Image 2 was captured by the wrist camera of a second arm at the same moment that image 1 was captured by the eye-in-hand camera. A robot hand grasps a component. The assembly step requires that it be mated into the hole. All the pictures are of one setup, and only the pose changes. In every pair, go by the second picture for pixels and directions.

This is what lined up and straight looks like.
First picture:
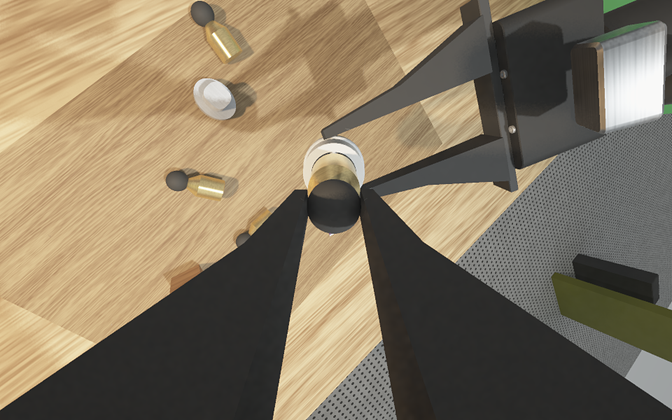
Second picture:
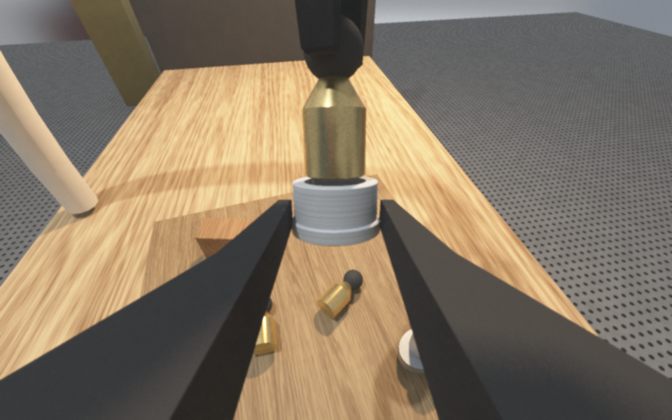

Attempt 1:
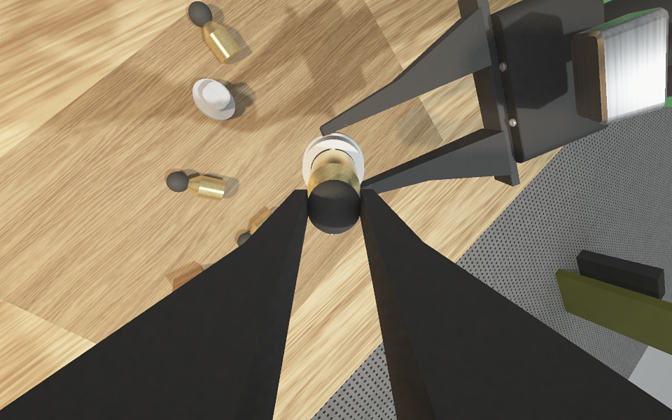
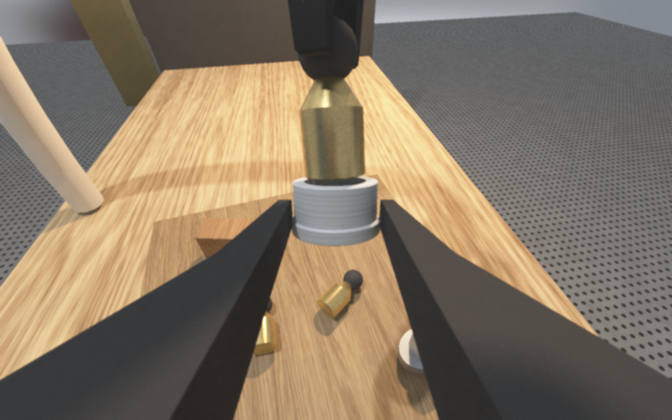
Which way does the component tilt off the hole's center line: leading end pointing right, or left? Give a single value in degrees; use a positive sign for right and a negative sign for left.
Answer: +3

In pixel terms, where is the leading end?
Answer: (335, 175)

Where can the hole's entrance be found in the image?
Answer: (335, 180)

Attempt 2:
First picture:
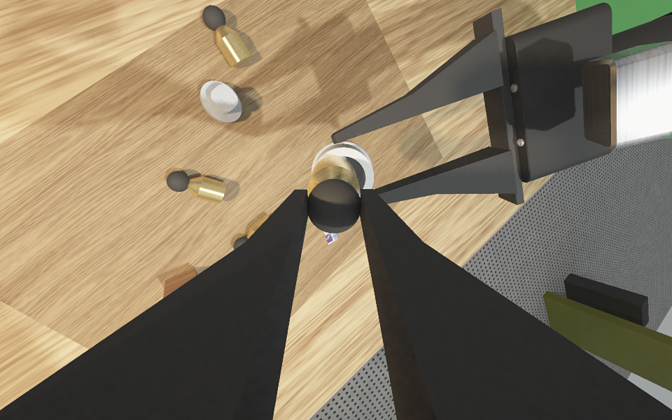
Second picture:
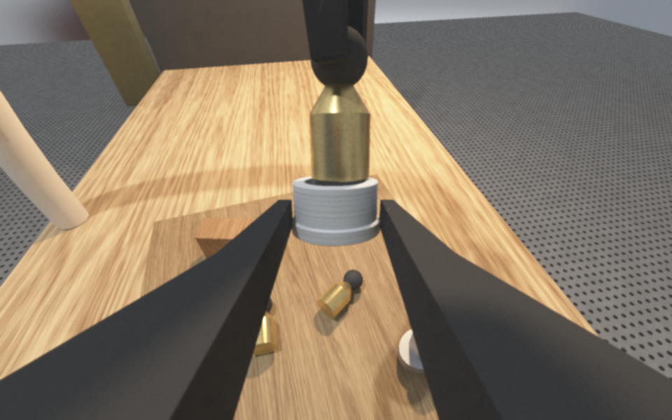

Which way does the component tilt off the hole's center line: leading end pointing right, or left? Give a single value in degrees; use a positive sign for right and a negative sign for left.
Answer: 0

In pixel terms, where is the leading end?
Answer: (340, 177)

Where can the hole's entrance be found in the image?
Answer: (335, 180)
